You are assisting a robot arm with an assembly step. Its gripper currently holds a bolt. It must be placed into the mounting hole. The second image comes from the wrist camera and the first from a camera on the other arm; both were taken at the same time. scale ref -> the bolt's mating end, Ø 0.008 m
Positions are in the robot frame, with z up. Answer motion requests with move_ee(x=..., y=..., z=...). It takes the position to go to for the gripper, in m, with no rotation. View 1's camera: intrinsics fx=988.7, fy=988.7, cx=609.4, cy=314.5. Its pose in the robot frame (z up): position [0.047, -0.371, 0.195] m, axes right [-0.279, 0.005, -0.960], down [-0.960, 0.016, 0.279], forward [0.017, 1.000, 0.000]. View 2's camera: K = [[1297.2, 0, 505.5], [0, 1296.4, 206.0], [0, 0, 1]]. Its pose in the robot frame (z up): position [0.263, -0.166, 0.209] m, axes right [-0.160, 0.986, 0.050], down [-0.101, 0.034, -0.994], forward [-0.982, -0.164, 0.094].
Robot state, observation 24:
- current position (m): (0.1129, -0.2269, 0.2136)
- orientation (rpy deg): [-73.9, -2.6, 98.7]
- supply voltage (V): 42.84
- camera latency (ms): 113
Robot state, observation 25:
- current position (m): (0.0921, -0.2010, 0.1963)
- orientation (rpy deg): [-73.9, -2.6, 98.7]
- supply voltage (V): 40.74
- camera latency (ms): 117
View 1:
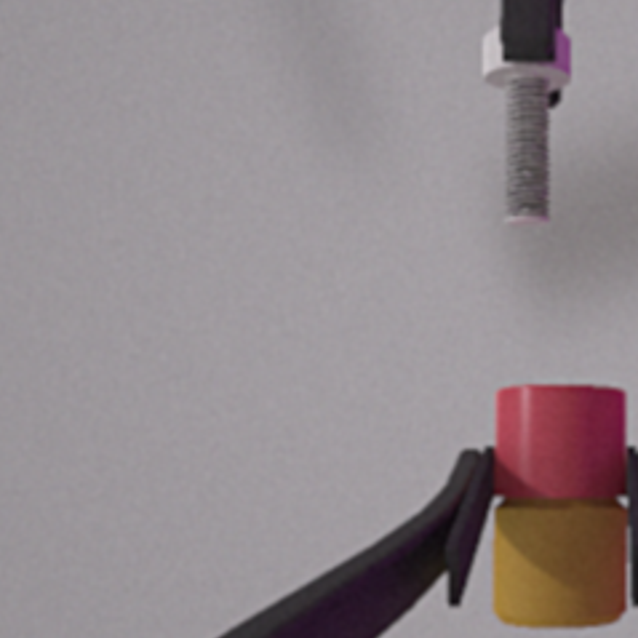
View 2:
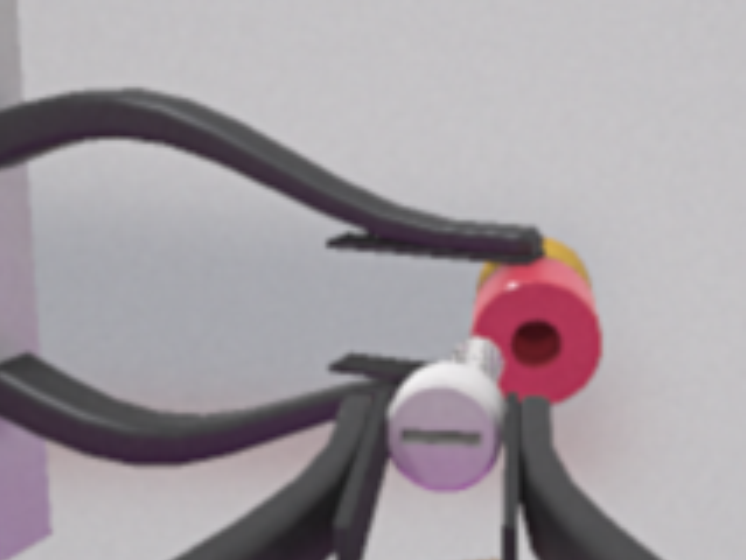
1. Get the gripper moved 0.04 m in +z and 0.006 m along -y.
move_ee(x=0.0921, y=-0.2070, z=0.2363)

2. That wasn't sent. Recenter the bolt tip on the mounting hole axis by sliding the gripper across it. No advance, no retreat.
move_ee(x=0.0892, y=-0.1918, z=0.1914)
